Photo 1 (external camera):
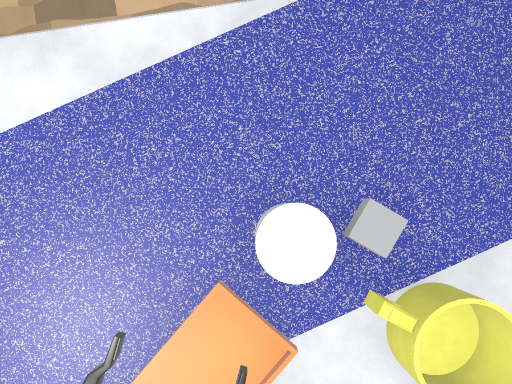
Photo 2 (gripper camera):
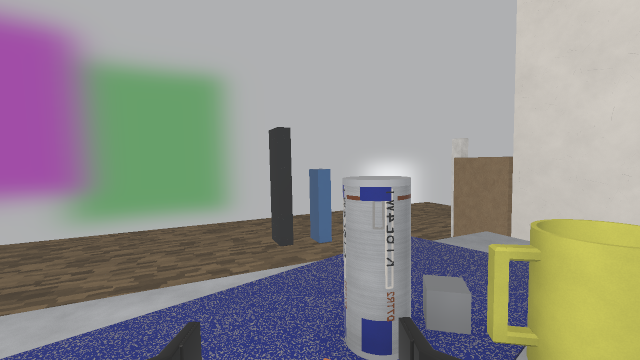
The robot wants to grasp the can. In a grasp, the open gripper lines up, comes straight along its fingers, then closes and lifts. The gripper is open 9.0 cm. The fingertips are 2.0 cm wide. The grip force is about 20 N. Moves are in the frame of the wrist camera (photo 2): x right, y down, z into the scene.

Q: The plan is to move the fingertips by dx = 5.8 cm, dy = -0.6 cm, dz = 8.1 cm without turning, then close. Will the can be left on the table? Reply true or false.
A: true
